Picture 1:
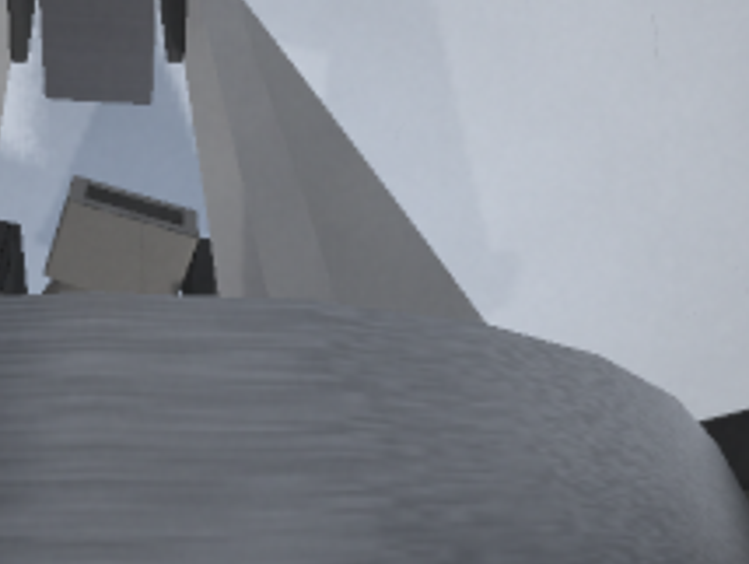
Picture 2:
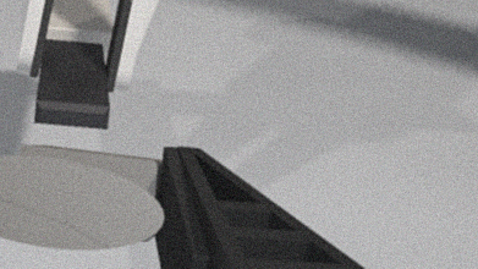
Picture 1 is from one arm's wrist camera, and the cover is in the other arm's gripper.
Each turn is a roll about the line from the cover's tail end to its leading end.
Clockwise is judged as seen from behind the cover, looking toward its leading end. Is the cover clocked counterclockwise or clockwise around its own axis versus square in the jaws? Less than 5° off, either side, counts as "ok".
ok
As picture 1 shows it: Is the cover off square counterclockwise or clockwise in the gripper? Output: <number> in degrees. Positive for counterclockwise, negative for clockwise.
3
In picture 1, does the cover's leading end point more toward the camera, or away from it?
toward
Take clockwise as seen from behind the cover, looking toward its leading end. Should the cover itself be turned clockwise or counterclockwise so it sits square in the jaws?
counterclockwise
